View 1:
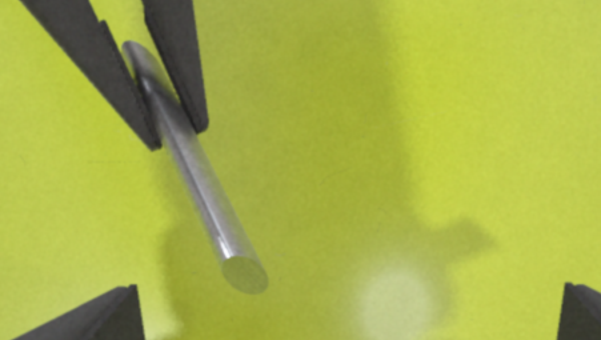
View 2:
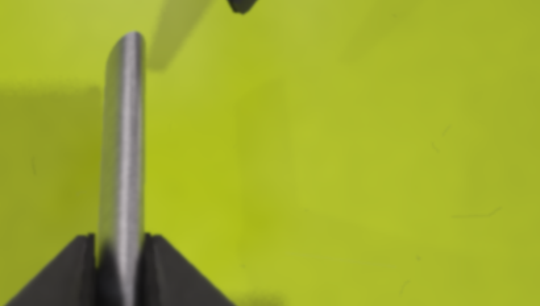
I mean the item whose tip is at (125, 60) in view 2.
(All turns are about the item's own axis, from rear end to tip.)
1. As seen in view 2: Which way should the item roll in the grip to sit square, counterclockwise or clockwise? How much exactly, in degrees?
Counterclockwise, 15.4°
